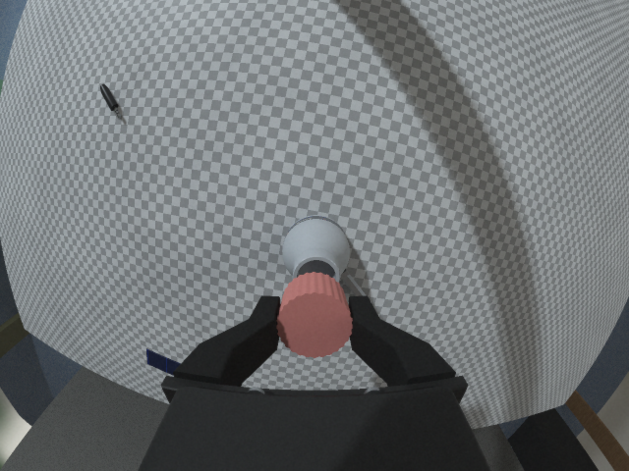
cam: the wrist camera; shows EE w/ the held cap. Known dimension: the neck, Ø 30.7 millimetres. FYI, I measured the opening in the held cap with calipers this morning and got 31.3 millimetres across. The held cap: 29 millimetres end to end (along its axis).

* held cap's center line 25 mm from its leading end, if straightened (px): [313, 327]
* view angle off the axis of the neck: 25.7°
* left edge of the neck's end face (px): [293, 278]
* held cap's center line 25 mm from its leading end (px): [314, 323]
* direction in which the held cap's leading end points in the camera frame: [-0.01, -0.18, 0.98]
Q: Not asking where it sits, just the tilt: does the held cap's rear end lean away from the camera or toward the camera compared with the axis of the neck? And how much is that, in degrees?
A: toward, 6.3°
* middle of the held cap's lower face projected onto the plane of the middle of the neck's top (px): [314, 281]
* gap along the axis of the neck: 2.5 cm
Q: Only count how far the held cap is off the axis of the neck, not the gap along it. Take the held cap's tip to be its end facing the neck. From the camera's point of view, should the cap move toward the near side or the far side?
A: Toward the near side.
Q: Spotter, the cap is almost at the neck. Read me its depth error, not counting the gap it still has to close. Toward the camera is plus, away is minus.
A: -2 mm
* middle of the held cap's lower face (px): [314, 301]
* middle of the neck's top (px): [316, 278]
